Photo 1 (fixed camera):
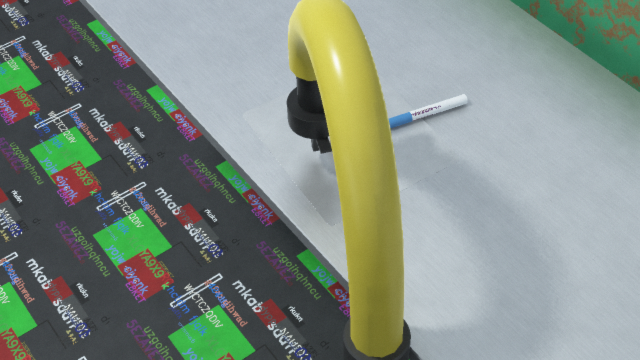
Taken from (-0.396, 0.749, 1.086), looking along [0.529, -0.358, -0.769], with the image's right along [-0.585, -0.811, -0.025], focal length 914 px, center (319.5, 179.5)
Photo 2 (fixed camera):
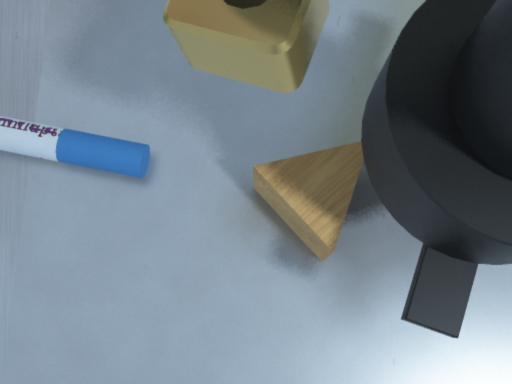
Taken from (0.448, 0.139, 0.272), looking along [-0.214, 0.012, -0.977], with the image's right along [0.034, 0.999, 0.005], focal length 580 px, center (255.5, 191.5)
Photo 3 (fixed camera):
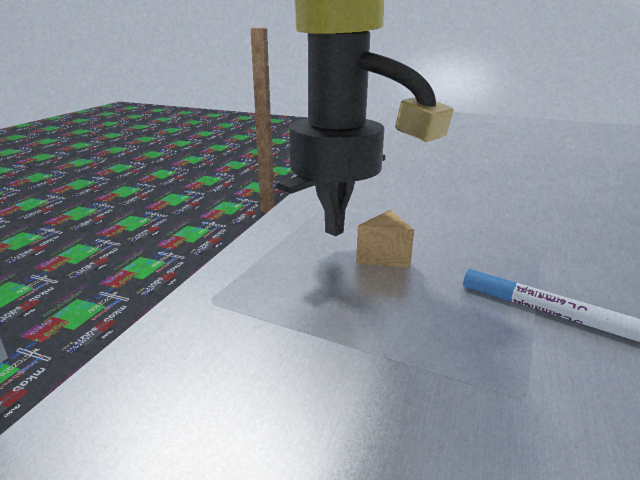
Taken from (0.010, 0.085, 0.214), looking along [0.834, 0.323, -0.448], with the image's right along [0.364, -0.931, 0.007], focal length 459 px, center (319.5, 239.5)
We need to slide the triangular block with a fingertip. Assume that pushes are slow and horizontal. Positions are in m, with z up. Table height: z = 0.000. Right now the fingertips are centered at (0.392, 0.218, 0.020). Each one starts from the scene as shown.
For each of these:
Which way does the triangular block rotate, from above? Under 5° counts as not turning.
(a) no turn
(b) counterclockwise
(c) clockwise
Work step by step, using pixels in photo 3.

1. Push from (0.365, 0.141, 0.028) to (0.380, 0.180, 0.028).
Center of mass: (385, 240)
Path: (407, 251) to (369, 236)
Looking along the push, its line passes 0.018 m left of the center of mass.
Pushing on the left turns it clockwise.
Answer: c

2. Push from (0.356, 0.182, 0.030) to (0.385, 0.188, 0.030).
Center of mass: (385, 240)
Path: (359, 245) to (362, 230)
Looking along the push, its line passes 0.022 m left of the center of mass.
Pushing on the left turns it clockwise.
Answer: c

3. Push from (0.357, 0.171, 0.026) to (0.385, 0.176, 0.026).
Center of mass: (385, 240)
Path: (372, 251) to (374, 237)
Looking along the push, its line passes 0.011 m left of the center of mass.
Pushing on the left turns it clockwise.
Answer: c
